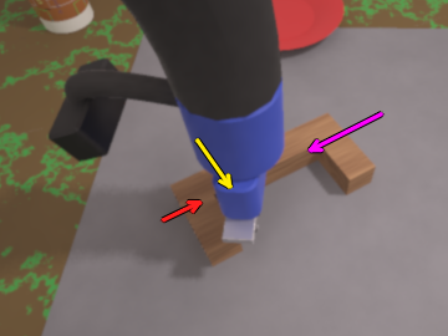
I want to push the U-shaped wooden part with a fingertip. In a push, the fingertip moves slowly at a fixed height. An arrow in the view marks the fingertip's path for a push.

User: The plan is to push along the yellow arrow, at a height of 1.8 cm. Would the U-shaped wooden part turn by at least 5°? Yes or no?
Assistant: Yes
